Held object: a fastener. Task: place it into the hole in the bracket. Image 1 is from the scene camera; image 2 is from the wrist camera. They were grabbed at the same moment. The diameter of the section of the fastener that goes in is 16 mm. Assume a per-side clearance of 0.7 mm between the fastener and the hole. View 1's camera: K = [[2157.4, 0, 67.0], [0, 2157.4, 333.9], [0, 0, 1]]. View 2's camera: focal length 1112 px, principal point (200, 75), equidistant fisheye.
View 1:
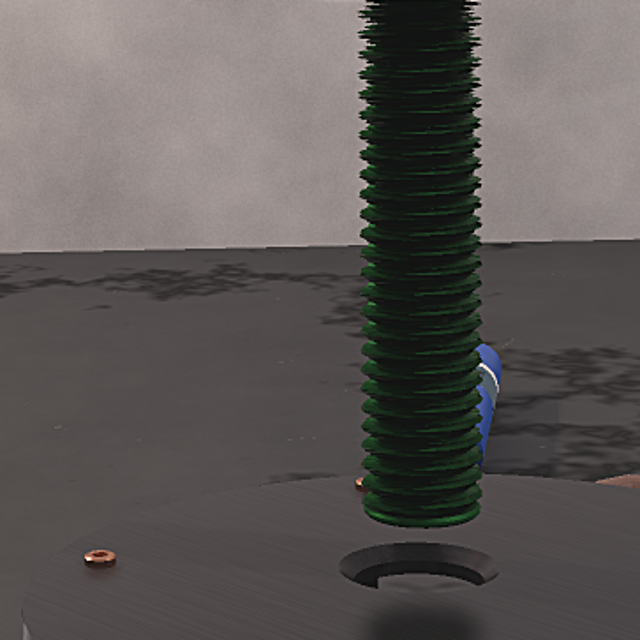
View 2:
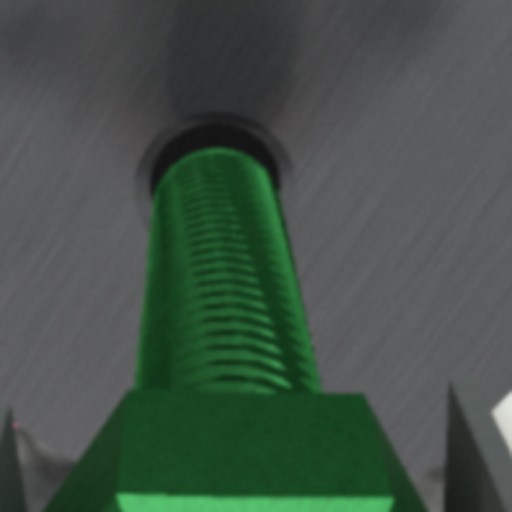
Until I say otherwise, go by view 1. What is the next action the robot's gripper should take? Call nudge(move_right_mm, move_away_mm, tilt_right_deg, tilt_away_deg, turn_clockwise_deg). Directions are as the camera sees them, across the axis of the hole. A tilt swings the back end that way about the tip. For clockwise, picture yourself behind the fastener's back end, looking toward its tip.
nudge(-0.4, 0.2, 0, 0, 0)

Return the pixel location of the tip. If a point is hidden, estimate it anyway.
(421, 512)

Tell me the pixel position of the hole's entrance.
(418, 566)

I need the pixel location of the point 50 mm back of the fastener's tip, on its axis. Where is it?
(419, 135)

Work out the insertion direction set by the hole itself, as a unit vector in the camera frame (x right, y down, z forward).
[0.04, 0.98, 0.21]

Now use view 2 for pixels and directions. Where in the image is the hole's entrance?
(215, 191)

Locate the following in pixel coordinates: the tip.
(217, 207)

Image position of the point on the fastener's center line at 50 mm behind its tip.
(228, 408)

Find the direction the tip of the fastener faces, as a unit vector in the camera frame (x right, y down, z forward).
[0.00, -0.22, 0.98]

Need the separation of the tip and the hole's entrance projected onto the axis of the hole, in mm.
7.6 mm

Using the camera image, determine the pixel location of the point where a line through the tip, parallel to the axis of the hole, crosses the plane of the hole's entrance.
(216, 187)

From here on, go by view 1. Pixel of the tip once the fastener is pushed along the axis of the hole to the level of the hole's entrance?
(422, 567)
